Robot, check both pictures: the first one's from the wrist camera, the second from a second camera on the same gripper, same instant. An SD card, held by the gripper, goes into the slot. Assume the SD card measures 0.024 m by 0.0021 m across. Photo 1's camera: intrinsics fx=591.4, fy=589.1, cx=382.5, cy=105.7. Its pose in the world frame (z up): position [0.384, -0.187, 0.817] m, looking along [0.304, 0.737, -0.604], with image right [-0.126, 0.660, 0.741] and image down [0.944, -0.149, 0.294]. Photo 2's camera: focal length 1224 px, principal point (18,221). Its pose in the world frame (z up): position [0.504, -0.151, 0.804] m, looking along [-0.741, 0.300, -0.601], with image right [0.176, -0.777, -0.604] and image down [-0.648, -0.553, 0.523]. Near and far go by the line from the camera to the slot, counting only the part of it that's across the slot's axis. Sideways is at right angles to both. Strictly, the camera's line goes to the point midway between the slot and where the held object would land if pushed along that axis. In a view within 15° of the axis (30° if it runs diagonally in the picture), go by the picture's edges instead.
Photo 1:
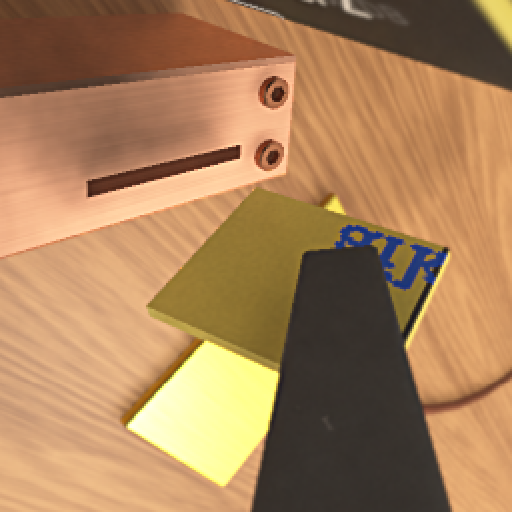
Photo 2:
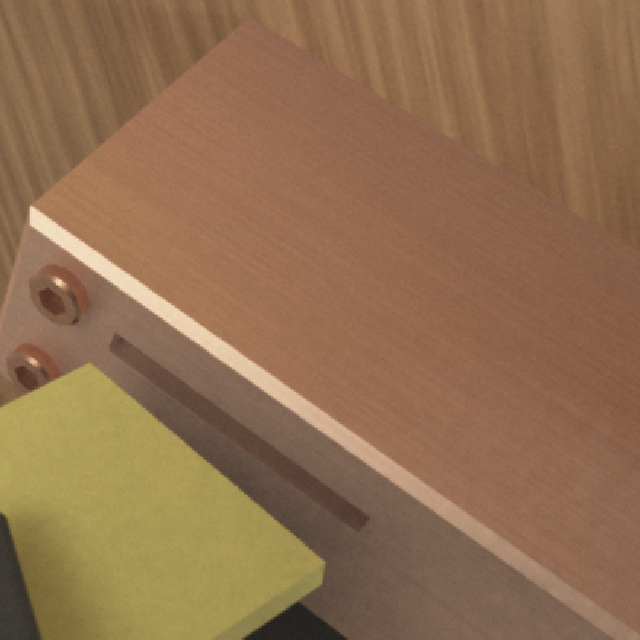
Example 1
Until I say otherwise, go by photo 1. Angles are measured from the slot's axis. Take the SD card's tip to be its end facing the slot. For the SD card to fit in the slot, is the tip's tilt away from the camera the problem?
No
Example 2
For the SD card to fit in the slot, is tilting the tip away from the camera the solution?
Yes
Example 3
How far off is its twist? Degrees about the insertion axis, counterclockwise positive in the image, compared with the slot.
+19
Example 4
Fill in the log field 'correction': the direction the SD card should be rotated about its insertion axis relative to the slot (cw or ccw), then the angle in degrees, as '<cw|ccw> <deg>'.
cw 19
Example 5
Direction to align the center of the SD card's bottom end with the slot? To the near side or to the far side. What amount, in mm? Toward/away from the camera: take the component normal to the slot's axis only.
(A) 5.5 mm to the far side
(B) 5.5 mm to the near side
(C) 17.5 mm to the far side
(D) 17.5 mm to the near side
B
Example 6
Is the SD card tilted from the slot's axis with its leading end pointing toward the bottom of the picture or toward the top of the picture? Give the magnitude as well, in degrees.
Down, 13 deg
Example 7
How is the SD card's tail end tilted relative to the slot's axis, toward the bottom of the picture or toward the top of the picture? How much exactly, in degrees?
Up, 13 deg
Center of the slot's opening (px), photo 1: (171,168)
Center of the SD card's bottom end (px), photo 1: (207,244)
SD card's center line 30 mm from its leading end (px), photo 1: (402,317)
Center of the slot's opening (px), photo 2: (233,429)
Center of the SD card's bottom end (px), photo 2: (197,462)
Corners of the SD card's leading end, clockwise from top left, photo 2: (91,361), (327,561), (323,582), (91,382)
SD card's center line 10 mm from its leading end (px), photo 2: (85,527)
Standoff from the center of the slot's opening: 10.1 mm
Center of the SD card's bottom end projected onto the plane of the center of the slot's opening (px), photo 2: (266,376)
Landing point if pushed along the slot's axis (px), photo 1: (170,215)
